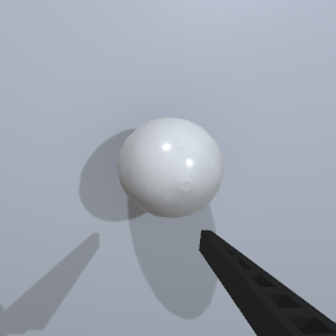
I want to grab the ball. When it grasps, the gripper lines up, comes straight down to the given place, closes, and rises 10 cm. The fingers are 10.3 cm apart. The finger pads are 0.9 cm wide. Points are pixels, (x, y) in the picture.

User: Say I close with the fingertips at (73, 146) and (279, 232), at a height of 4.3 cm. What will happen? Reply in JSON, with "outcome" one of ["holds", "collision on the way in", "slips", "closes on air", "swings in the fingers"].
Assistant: {"outcome": "slips"}
